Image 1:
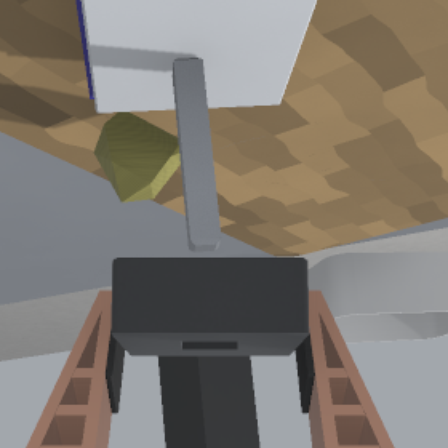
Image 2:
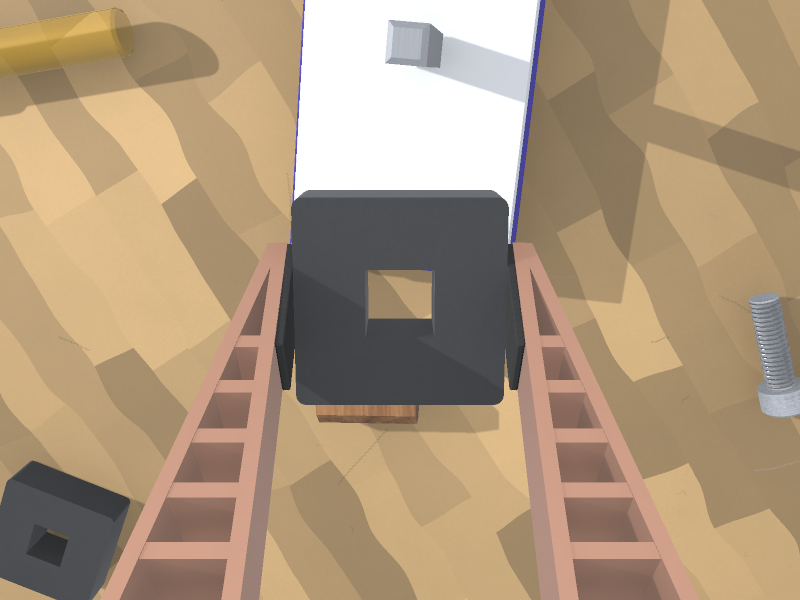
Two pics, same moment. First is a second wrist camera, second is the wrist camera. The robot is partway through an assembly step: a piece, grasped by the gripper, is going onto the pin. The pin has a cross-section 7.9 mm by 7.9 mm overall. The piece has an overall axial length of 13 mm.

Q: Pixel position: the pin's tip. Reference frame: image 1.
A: (205, 248)

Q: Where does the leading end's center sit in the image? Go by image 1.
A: (210, 279)

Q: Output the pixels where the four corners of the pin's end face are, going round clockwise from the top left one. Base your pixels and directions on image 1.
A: (195, 245), (216, 244), (214, 250), (193, 252)

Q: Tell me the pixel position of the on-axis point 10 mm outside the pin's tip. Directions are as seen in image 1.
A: (208, 285)

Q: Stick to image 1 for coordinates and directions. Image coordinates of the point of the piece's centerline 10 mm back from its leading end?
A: (210, 329)

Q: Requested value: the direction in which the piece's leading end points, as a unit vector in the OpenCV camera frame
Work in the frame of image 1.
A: [0.00, -0.99, 0.14]

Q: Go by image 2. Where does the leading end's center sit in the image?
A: (400, 287)

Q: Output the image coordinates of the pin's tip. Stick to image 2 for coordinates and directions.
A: (406, 43)

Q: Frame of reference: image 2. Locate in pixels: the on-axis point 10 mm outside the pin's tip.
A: (401, 41)

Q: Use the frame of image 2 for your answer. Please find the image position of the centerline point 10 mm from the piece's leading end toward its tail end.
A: (400, 299)

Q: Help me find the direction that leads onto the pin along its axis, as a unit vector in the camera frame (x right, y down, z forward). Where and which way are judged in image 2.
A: [0.10, -0.25, 0.96]

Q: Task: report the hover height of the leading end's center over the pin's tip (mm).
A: 20 mm

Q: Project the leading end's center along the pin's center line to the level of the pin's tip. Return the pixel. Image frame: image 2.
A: (409, 263)

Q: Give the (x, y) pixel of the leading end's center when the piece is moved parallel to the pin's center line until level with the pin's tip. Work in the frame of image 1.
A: (200, 185)

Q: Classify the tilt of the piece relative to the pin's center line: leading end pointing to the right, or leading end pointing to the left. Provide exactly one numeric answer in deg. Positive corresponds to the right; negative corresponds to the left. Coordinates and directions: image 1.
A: +6

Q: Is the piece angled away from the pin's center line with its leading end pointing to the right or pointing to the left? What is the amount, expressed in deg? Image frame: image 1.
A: right, 6 deg

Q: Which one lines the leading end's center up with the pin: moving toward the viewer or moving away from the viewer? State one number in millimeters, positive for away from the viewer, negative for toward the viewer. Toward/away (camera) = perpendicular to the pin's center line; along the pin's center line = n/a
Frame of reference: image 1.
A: +42

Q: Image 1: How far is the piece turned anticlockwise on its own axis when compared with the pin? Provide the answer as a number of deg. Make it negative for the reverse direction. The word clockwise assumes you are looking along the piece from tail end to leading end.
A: +5

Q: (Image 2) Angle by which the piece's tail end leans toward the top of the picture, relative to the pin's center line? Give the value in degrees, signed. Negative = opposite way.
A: +2

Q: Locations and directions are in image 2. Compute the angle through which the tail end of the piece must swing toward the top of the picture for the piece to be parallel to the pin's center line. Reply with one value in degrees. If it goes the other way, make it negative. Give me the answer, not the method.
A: -2

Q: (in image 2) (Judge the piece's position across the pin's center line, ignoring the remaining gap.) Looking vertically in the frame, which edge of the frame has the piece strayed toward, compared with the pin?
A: The bottom edge
